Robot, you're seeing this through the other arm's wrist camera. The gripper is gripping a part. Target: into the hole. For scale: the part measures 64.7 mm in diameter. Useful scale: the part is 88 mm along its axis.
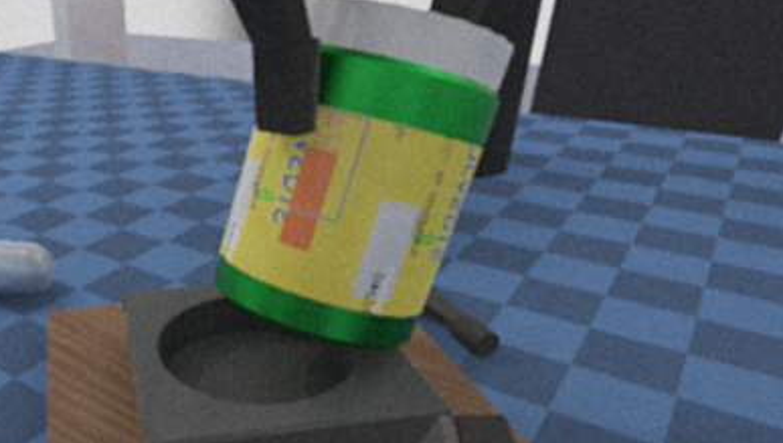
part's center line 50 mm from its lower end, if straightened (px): (319, 158)
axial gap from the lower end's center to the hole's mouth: 11 mm
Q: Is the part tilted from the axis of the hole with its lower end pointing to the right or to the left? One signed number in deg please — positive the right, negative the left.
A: -14
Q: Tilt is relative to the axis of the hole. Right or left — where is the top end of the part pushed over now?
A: It is pushed over to the right.
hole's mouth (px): (256, 342)
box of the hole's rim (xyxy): [157, 295, 358, 404]
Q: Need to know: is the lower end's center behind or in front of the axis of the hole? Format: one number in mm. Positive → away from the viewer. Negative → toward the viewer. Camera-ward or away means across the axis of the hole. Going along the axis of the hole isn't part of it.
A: 4
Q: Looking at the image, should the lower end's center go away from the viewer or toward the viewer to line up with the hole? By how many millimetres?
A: toward, 4 mm
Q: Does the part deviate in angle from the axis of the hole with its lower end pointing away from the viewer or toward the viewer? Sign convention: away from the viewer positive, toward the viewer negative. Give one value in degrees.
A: -15
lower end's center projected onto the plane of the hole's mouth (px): (306, 339)
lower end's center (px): (308, 309)
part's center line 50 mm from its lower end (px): (357, 156)
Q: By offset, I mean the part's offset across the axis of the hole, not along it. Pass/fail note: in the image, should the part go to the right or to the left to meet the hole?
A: To the left
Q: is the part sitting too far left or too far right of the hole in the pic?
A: too far right
